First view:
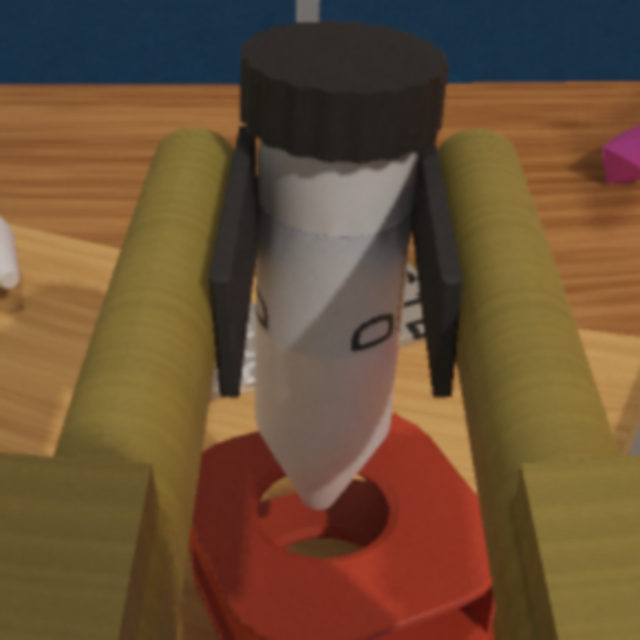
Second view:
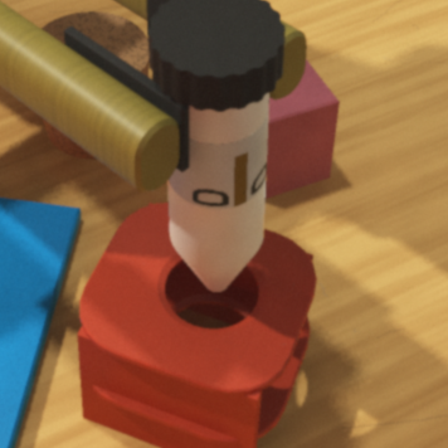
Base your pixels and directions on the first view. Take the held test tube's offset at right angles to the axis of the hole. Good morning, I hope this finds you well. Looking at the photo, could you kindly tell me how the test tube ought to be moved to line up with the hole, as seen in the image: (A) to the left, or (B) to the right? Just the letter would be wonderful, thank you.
B

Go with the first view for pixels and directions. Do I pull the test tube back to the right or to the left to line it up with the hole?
right

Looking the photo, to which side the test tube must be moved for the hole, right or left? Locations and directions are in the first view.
Right

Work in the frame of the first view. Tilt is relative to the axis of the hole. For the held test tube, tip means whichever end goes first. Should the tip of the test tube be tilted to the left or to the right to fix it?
The tip should be tilted to the right.

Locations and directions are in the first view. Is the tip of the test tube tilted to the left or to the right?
The tip is tilted to the left.

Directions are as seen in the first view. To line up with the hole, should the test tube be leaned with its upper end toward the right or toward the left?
Its upper end should be leaned toward the left.

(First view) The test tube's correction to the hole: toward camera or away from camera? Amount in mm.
Toward camera, 1 mm.

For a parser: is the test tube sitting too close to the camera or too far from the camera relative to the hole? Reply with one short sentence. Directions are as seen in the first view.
It is too far from the camera.

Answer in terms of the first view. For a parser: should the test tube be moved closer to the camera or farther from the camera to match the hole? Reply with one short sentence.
It should be moved closer to the camera.
